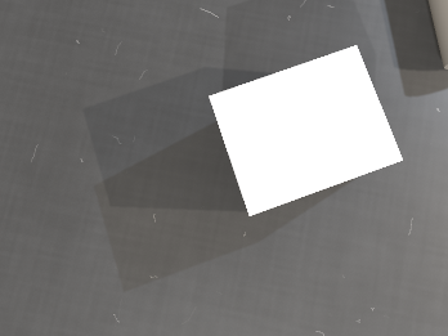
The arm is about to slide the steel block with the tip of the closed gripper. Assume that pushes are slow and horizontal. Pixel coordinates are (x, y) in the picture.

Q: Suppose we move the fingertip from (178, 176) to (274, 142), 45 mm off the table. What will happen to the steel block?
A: It slides along with almost no turn.
